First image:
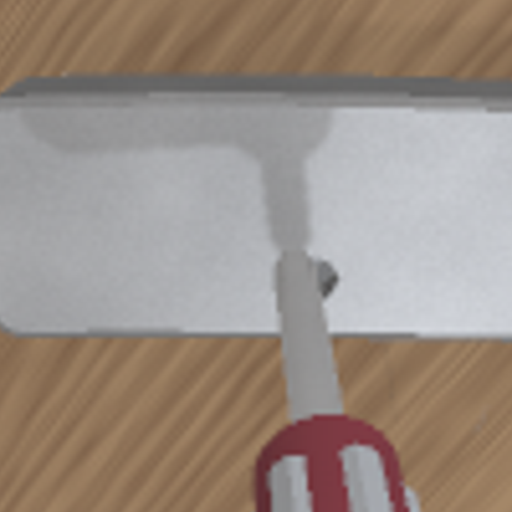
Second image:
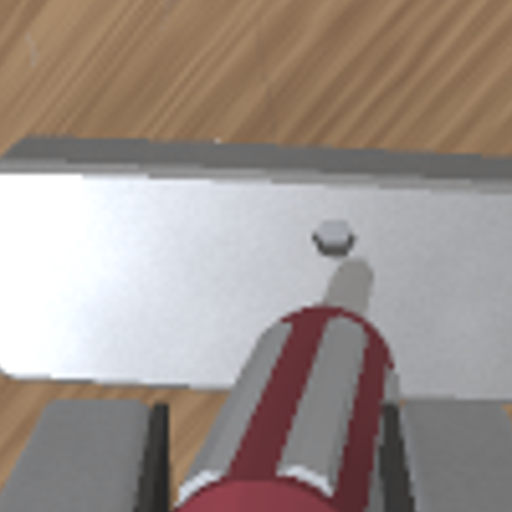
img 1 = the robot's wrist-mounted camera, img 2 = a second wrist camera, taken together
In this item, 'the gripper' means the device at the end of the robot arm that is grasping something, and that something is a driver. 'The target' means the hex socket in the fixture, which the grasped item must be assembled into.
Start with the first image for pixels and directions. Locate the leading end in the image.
[294, 266]
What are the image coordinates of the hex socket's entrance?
[316, 279]
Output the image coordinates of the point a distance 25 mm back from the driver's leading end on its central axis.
[306, 347]
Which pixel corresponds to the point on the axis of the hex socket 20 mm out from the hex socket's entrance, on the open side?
[316, 324]
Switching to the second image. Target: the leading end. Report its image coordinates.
[354, 274]
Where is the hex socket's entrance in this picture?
[334, 238]
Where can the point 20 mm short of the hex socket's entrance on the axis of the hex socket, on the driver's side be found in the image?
[334, 280]
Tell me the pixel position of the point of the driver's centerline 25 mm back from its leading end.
[342, 312]
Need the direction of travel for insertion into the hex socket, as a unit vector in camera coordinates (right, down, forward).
[0.04, -0.34, 0.94]
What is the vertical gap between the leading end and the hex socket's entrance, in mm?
5.9
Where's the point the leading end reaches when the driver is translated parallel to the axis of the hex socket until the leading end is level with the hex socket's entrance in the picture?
[353, 262]
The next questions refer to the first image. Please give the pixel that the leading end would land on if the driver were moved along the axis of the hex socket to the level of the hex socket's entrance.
[294, 255]
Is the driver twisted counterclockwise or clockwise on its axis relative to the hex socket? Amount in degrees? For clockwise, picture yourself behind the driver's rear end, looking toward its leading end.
Can't tell exactly from this view: somewhere between 7.0° clockwise and 24.0° counterclockwise. A closer look or another angle would help.
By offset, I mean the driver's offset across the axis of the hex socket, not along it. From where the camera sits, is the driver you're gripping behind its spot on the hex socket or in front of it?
In front
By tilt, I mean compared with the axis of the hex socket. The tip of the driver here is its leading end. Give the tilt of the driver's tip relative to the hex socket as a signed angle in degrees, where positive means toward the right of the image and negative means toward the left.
-4.7°
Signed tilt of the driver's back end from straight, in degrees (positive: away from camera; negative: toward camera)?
+6.8°
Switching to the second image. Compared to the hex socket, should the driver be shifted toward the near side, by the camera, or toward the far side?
Toward the near side, 4.0 mm.
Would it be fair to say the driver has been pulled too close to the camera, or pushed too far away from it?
pushed
